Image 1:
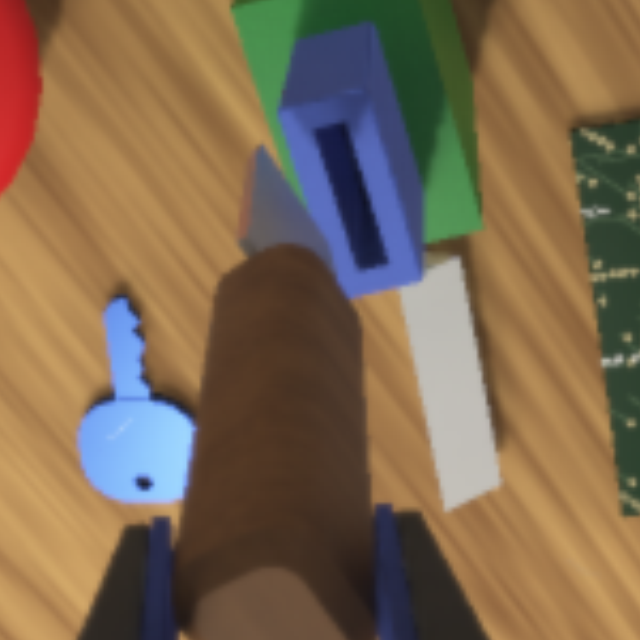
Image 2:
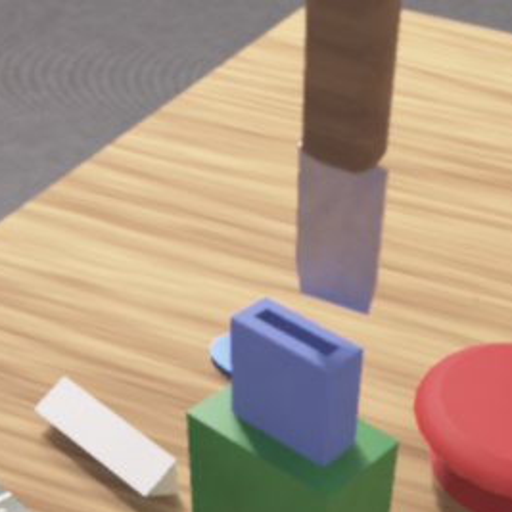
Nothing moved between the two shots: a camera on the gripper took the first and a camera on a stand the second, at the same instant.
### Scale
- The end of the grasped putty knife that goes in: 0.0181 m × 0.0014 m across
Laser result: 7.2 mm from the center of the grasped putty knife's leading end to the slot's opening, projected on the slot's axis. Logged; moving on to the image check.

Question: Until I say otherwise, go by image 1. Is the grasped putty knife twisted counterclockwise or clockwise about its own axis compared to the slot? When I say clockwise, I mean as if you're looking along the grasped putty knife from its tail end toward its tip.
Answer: Counterclockwise
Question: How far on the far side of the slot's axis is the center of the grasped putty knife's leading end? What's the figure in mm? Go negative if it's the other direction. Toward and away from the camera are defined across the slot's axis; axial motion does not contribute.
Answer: -2.6
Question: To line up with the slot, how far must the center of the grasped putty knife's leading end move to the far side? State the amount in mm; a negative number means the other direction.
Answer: +2.6
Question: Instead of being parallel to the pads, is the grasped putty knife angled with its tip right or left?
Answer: Right
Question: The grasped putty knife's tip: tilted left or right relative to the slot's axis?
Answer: Left
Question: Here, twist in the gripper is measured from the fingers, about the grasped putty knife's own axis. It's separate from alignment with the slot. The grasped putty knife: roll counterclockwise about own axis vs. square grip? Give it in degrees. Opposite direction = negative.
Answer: +30
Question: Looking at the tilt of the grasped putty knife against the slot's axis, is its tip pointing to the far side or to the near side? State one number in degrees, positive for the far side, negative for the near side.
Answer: +6
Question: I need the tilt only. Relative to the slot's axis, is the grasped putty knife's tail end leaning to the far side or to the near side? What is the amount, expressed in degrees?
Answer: Near side, 6°
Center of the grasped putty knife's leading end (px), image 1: (293, 194)
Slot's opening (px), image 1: (352, 198)
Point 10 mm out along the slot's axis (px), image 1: (348, 231)
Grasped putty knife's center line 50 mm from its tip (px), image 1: (285, 368)
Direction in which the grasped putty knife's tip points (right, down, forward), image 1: [0.05, -0.38, 0.92]
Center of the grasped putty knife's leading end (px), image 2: (334, 303)
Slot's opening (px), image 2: (296, 331)
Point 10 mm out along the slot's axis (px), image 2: (297, 292)
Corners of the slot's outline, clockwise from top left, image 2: (252, 316), (266, 308), (340, 347), (327, 356)
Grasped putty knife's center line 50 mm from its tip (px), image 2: (348, 82)
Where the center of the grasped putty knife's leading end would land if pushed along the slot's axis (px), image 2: (332, 331)
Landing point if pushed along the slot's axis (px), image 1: (297, 171)
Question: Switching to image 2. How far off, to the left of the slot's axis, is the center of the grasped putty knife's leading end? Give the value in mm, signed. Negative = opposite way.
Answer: -7.8
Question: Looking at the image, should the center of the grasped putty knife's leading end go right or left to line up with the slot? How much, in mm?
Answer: Left, 7.8 mm
